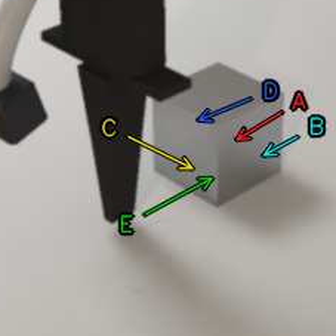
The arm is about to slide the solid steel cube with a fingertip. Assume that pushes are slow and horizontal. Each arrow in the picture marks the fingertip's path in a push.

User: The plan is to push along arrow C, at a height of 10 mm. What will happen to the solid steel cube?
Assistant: It slides, and turns counterclockwise by about 25° (seen from above).

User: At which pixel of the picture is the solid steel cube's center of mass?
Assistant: [217, 132]

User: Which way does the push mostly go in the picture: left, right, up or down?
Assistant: right
